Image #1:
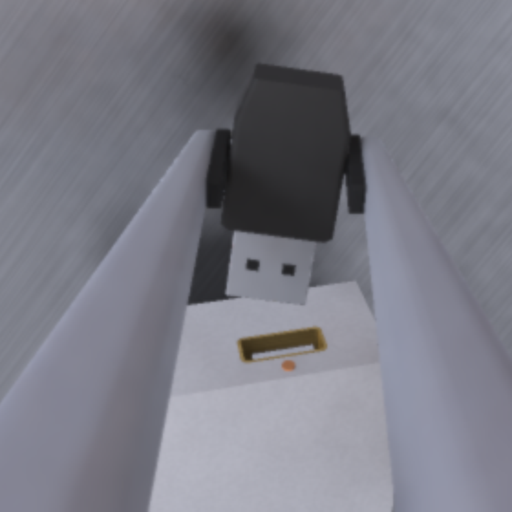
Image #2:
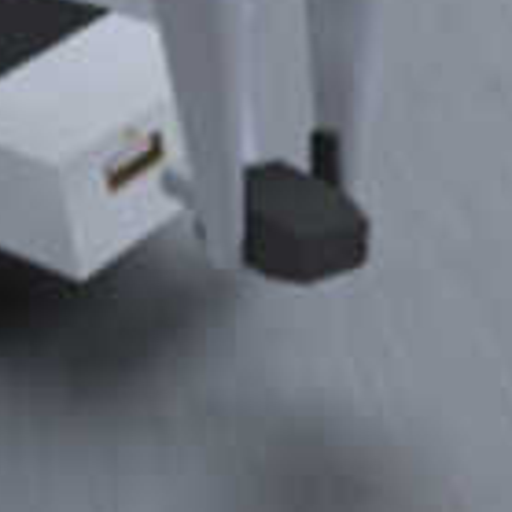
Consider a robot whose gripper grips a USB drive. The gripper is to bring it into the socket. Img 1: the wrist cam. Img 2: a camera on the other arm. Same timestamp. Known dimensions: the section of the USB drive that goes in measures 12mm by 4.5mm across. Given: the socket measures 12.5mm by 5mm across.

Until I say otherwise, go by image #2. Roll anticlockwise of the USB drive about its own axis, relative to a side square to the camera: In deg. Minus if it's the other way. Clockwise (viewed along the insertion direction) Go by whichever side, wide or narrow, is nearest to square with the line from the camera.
35
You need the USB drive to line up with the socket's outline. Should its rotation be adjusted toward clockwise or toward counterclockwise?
It should be adjusted toward counterclockwise.
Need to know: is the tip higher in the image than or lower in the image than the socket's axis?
Higher
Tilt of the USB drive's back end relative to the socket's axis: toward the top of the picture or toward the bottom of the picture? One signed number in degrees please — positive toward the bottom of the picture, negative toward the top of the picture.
7
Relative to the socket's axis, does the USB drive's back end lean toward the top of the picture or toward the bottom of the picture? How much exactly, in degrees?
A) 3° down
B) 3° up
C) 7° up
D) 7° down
D
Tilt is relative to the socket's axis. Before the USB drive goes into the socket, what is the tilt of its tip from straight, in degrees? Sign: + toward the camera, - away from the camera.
-7°
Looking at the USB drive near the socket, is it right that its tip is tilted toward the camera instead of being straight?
No
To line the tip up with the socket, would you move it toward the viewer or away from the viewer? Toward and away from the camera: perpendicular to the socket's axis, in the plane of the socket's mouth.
Toward
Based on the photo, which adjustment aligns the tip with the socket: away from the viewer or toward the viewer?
Toward
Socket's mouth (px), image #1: x=282, y=344
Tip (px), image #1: x=266, y=292
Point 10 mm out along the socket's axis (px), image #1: x=279, y=289
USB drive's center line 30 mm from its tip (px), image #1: x=294, y=106
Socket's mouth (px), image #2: x=135, y=161
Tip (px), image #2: x=189, y=169
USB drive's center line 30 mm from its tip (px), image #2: x=315, y=240
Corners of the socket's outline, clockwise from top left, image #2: x=106, y=166, x=159, y=130, x=163, y=156, x=111, y=193
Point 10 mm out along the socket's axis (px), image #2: x=181, y=177
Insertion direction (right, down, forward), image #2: [-0.73, -0.21, 0.65]
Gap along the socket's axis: 9.9 mm
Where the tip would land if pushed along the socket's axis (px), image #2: x=143, y=154
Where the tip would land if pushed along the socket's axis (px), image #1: x=268, y=347
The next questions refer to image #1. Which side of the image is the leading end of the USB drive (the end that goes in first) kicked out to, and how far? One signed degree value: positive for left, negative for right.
10°
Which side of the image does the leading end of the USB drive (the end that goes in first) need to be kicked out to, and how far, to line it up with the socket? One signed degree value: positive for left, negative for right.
-10°
